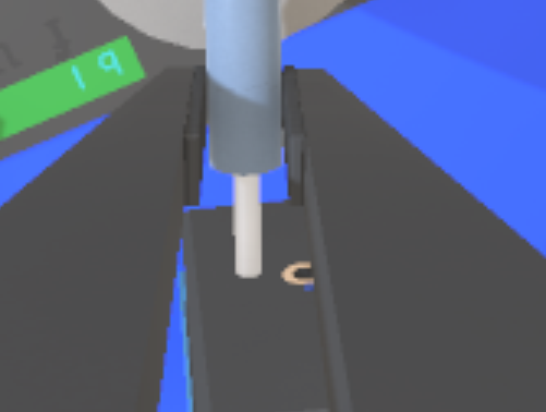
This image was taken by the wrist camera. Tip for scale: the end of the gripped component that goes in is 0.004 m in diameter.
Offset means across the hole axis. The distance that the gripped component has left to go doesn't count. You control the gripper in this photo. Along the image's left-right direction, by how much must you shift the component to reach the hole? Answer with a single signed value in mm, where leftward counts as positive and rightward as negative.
-8.7 mm
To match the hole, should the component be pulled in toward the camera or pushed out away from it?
Pushed out
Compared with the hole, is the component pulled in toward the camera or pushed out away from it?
Pulled in
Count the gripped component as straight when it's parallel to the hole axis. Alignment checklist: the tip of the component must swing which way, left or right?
right
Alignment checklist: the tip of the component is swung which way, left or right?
left
